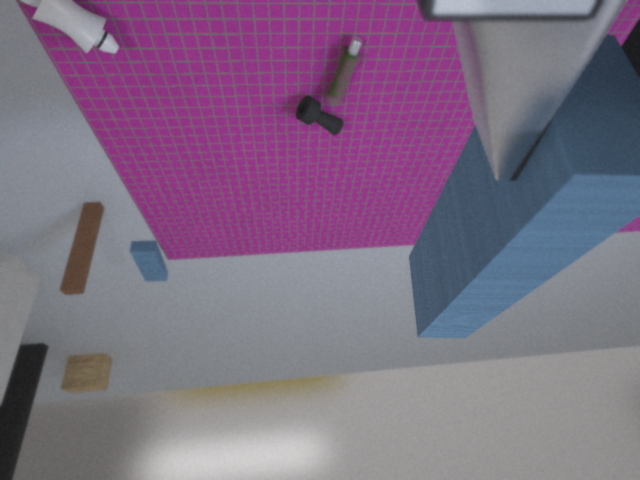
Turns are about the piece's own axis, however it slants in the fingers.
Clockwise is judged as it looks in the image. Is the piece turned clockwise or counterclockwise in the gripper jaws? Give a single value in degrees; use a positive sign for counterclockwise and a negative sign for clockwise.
-1

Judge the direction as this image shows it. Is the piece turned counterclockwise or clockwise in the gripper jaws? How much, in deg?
clockwise, 1°
